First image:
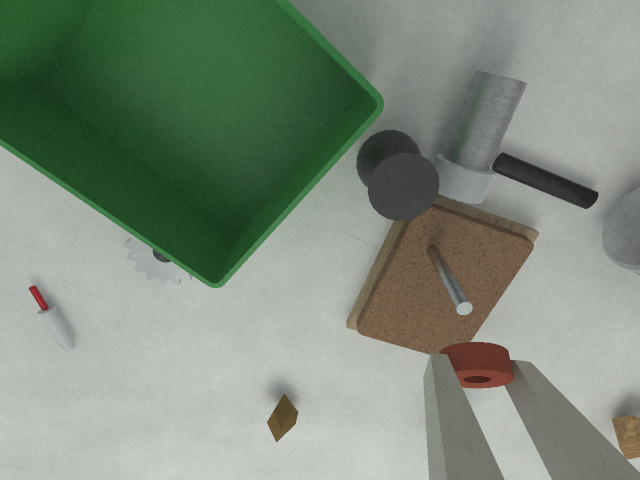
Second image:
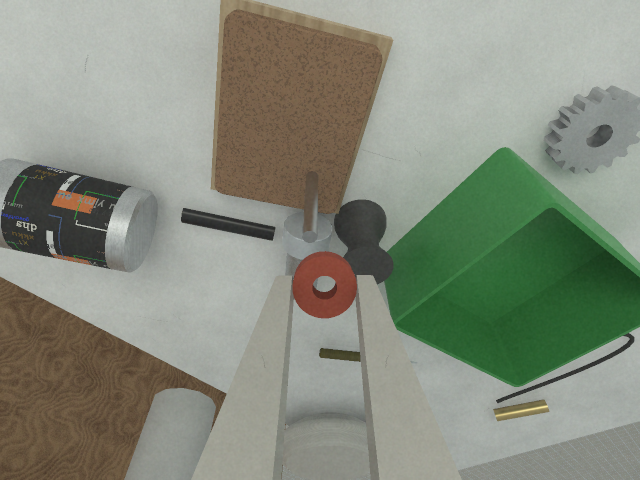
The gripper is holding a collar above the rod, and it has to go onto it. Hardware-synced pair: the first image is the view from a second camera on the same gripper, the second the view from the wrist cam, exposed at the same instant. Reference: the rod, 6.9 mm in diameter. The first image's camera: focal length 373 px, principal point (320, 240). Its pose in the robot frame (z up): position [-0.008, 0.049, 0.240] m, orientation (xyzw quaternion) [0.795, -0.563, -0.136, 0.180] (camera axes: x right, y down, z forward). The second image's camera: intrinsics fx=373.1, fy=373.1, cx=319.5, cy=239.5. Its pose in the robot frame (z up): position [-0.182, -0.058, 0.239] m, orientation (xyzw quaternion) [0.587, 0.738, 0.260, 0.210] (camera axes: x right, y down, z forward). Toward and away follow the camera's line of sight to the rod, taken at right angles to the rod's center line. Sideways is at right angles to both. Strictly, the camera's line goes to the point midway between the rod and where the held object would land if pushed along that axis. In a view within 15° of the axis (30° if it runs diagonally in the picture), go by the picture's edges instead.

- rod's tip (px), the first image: (464, 308)
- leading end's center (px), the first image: (472, 353)
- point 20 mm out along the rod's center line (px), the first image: (482, 340)
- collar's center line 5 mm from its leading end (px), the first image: (474, 367)
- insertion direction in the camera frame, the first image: [0.01, -0.44, 0.90]
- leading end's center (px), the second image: (324, 280)
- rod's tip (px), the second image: (309, 237)
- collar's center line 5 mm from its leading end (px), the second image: (324, 284)
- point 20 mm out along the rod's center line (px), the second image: (308, 267)
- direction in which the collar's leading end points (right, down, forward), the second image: [-0.01, -0.17, 0.99]
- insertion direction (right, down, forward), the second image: [0.00, -0.63, 0.78]
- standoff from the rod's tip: 27.4 mm
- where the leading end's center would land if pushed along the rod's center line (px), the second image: (323, 236)
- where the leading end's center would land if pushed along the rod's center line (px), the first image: (450, 307)

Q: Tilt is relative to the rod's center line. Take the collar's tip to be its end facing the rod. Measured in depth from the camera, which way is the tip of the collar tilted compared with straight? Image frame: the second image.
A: Away from the camera

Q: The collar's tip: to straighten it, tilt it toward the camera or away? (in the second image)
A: Toward, by 29°.
